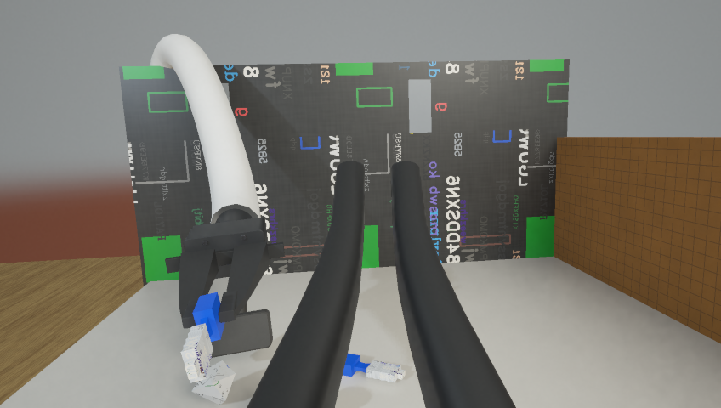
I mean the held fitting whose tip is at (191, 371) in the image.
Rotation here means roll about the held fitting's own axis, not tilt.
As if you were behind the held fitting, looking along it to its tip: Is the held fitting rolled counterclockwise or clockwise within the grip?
clockwise
